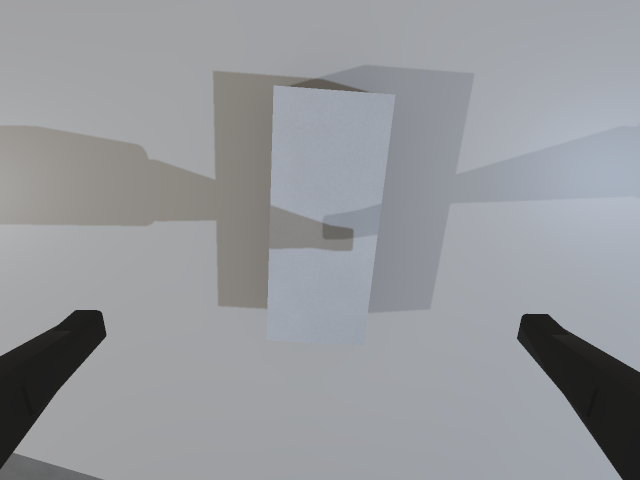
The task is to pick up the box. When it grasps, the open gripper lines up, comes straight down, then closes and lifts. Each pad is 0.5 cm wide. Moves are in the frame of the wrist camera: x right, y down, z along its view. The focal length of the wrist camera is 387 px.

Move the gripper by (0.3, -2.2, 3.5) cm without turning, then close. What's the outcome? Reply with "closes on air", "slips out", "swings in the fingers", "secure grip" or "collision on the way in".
closes on air

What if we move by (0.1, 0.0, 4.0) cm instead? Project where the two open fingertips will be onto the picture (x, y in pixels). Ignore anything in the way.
(173, 298) and (464, 301)

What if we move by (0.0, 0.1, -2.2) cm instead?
(40, 353) and (577, 356)
